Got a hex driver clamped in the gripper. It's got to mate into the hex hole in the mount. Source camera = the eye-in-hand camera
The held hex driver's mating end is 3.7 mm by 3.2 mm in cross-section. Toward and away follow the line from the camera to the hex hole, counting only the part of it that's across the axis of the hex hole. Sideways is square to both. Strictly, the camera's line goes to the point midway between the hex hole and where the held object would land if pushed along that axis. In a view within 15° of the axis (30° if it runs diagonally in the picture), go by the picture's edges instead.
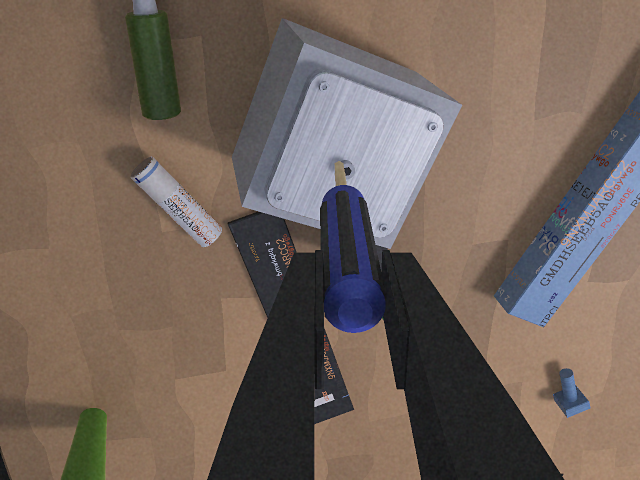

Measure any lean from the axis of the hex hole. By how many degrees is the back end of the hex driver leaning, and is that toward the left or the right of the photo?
7°, toward the left.

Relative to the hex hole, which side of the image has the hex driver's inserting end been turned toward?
Right

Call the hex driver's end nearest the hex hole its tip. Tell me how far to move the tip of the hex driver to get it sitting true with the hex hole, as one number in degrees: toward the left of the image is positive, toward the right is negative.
7°

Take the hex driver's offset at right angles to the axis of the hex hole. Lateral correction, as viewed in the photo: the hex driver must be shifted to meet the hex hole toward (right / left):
Right

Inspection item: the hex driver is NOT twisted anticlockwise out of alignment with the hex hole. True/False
False

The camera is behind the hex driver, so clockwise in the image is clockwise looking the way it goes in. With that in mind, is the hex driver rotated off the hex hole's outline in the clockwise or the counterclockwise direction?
It's rotated off in the counterclockwise direction.

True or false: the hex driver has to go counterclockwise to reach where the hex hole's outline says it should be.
False.

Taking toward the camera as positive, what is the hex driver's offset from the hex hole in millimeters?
12 mm

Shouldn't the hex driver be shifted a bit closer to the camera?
No

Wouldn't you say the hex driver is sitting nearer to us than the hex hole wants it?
Yes

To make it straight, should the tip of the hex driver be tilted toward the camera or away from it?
The tip should be tilted 10° toward the camera.

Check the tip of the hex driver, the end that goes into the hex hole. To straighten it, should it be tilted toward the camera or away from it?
Toward the camera

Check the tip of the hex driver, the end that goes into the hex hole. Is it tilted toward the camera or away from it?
Away from it
